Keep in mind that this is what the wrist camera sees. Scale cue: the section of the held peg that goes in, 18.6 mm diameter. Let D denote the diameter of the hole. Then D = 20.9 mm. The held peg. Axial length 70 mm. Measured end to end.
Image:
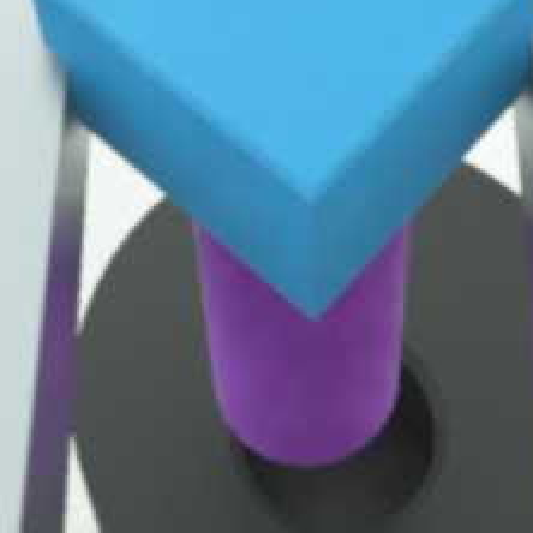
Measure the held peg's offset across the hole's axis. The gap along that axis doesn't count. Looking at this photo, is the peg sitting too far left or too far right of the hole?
It's sitting too far left.
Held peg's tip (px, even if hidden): (306, 380)
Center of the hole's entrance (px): (338, 425)
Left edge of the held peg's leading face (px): (235, 380)
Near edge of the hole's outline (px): (339, 527)
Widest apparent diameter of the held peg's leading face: 142 px
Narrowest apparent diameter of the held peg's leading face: 139 px
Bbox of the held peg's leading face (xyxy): [235, 312, 377, 452]
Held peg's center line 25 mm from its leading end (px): (303, 264)
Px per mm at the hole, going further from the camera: 9.4
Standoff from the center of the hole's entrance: 11.0 mm
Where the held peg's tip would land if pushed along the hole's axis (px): (306, 423)
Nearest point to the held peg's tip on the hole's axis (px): (339, 382)
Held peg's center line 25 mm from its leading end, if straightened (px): (304, 263)
